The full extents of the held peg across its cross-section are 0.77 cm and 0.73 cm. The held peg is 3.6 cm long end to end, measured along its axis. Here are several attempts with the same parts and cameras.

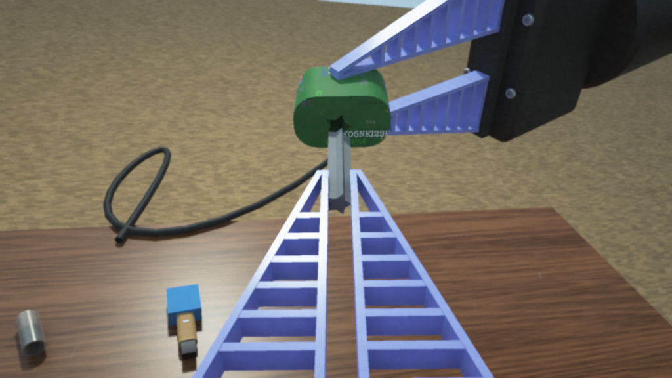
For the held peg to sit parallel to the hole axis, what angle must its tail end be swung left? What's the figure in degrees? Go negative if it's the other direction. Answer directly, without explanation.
0
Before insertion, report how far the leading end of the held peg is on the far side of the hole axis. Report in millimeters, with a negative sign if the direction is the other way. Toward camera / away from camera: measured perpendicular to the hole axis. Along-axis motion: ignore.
0.0
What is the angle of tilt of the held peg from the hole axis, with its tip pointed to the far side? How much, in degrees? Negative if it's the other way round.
0
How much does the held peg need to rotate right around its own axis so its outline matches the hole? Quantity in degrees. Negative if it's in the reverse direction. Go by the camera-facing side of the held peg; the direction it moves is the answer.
0
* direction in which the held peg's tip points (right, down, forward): [0.00, -0.62, 0.78]

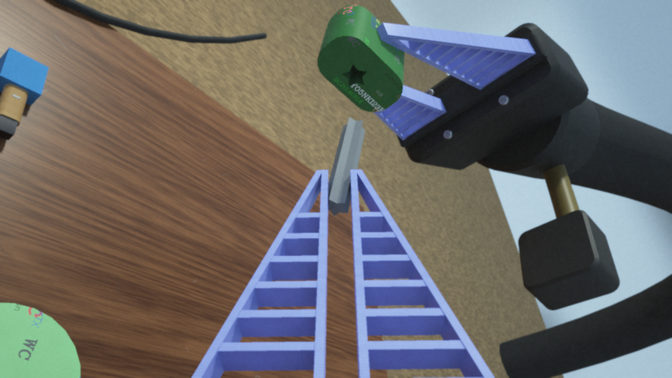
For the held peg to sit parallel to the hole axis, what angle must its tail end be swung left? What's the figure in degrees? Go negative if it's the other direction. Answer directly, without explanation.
-3
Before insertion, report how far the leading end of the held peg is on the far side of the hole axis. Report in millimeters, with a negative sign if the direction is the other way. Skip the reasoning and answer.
2.4
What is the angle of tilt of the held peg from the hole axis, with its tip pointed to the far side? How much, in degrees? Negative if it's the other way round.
-4
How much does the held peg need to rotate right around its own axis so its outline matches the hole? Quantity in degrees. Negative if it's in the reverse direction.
18
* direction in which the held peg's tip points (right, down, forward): [0.18, -0.75, 0.63]

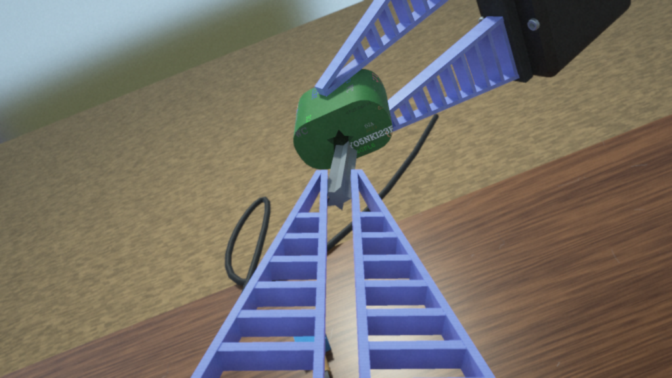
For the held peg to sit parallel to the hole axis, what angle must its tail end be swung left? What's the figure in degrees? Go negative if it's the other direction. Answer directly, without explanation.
-5
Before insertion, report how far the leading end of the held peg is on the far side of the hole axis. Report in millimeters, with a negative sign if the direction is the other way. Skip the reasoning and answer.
3.3
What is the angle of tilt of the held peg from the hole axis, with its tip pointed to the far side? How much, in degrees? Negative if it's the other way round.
12
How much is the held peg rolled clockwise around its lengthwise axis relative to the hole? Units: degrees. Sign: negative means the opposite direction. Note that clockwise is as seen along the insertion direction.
23
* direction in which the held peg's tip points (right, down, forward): [0.09, -0.45, 0.89]

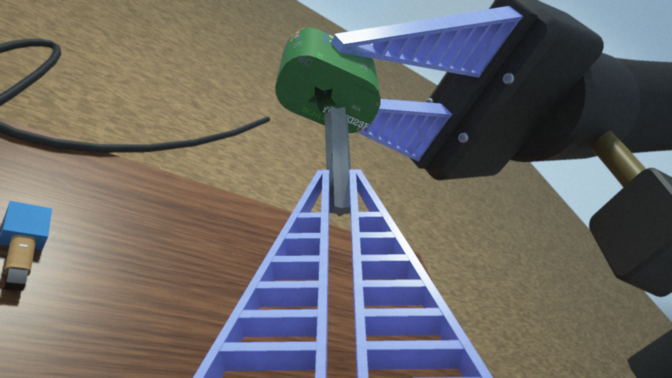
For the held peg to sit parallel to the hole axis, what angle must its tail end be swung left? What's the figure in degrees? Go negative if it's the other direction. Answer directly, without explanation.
3
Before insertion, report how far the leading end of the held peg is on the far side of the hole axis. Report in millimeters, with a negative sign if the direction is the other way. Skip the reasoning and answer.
3.9
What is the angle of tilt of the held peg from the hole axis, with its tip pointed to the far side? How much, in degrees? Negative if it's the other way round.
-24
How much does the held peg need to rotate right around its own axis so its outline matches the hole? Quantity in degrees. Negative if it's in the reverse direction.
0
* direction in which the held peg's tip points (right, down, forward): [-0.04, -0.89, 0.46]

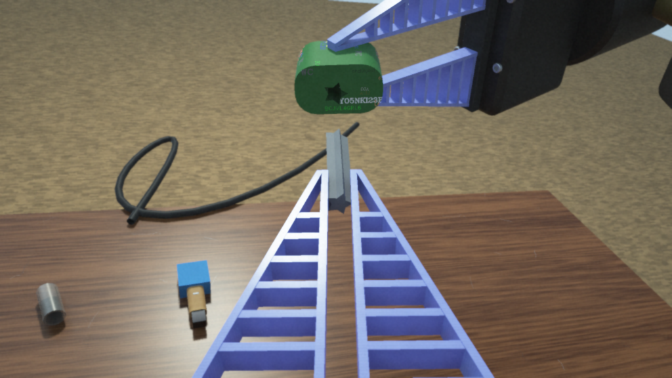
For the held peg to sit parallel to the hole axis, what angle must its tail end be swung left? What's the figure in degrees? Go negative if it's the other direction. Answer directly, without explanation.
2
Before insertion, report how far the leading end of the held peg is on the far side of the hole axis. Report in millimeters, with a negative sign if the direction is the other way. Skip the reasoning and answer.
1.9
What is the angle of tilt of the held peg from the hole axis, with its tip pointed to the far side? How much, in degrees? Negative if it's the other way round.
1
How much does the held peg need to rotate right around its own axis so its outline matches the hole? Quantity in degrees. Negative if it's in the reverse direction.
-1
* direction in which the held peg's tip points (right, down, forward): [-0.03, -0.61, 0.79]

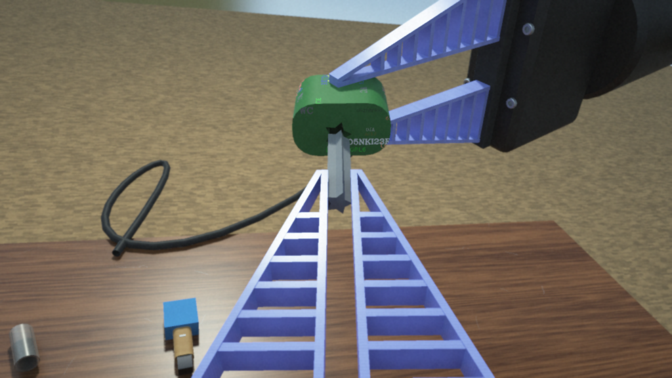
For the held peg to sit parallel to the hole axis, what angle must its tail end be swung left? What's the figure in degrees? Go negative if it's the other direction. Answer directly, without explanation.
0
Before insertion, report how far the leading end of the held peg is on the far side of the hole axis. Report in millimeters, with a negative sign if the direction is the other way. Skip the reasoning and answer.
0.0
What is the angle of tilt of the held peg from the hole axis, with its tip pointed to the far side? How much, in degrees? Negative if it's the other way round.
0
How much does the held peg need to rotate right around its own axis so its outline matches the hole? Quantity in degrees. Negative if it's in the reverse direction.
0
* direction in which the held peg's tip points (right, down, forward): [0.00, -0.60, 0.80]
